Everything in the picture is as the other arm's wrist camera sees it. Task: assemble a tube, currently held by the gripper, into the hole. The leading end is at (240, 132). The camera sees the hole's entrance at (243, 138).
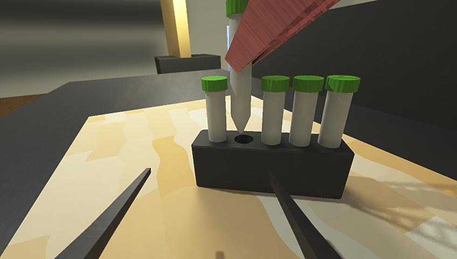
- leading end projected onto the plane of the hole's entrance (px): (240, 140)
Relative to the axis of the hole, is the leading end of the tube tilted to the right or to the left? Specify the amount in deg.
0°
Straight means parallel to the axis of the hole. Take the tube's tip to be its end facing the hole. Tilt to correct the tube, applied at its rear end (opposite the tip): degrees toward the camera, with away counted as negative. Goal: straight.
4°
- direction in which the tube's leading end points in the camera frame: [0.02, 0.93, 0.36]
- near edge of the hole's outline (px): (243, 143)
